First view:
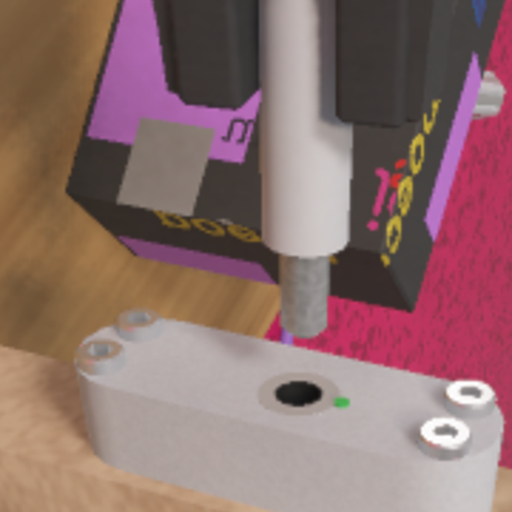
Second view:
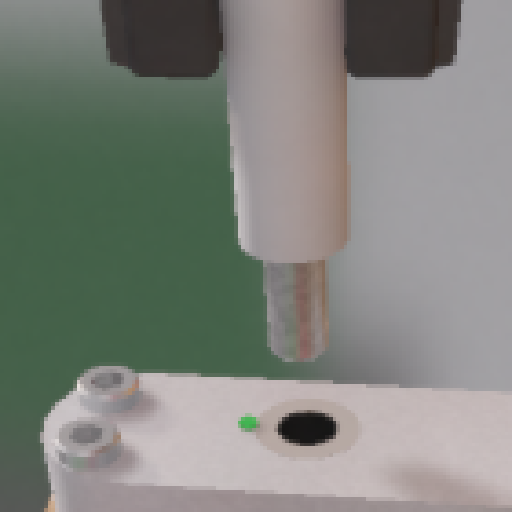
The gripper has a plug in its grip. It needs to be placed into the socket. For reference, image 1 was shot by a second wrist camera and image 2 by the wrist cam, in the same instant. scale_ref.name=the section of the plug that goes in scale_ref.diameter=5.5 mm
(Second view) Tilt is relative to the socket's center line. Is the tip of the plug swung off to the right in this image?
Yes.
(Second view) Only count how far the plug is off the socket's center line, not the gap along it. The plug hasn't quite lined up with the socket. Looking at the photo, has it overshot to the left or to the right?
It has overshot to the left.
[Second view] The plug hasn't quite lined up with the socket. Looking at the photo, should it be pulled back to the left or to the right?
It should be pulled back to the right.
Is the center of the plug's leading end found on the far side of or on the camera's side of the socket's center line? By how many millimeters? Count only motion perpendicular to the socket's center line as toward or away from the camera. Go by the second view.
0 mm
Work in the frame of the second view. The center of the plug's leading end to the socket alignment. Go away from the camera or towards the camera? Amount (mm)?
0 mm
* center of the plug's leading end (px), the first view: (303, 330)
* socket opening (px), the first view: (298, 393)
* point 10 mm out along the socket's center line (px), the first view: (297, 318)
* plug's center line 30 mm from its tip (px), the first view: (307, 45)
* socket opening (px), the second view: (307, 428)
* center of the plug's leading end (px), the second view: (299, 351)
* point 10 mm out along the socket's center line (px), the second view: (306, 334)
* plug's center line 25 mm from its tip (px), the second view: (285, 63)
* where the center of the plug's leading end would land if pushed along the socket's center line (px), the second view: (300, 430)
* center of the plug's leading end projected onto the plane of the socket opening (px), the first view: (304, 393)
